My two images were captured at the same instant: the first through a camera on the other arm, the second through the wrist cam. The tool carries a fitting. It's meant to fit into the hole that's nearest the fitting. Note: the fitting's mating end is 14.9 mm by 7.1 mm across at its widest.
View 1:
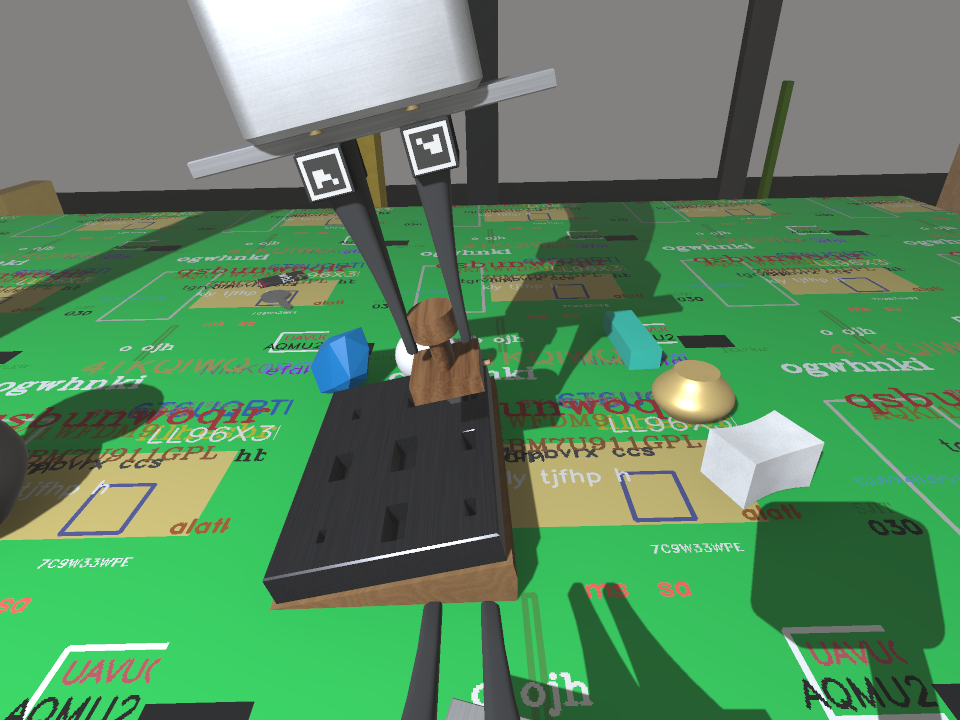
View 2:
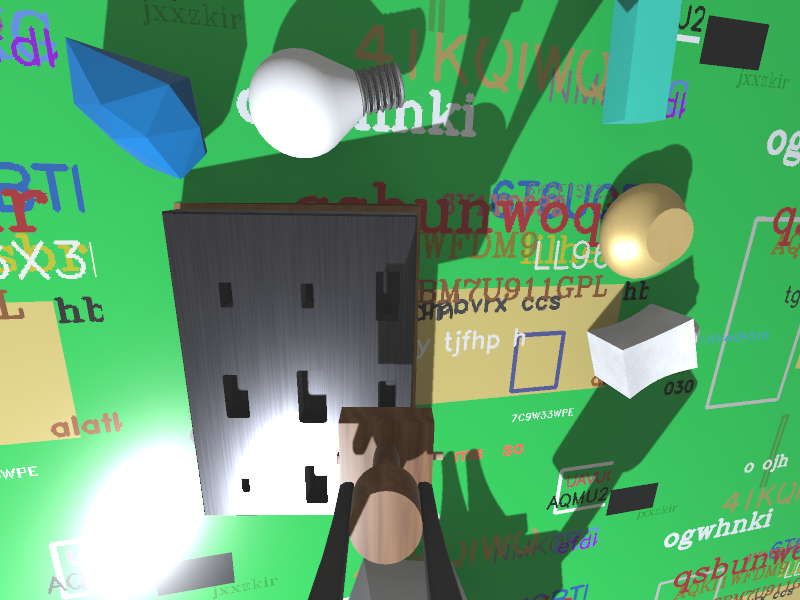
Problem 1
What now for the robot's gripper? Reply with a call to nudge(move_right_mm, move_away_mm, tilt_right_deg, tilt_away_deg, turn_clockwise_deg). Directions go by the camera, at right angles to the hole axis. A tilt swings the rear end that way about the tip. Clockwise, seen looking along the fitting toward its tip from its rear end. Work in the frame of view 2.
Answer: nudge(0.0, 0.0, 0, 0, 0)
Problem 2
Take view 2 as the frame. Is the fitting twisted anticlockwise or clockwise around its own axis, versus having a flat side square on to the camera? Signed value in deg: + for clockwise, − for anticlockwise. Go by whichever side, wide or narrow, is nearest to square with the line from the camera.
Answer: 0
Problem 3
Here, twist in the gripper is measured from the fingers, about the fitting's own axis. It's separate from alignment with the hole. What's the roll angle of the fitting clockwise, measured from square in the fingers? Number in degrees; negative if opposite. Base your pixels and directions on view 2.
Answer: 0
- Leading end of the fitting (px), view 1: (455, 397)
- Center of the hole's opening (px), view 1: (468, 439)
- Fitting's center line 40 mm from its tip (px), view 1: (433, 322)
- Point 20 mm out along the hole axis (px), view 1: (458, 407)
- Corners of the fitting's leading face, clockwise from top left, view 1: (451, 392), (460, 390), (460, 402), (450, 404)
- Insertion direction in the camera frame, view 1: [0.23, 0.85, 0.48]
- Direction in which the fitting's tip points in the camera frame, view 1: [0.22, 0.85, 0.48]
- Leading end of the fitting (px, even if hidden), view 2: (386, 431)
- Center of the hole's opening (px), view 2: (387, 397)
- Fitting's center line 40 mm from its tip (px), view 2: (385, 511)
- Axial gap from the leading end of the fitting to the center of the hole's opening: 25.8 mm
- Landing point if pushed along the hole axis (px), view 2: (387, 397)
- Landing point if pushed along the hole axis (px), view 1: (468, 439)
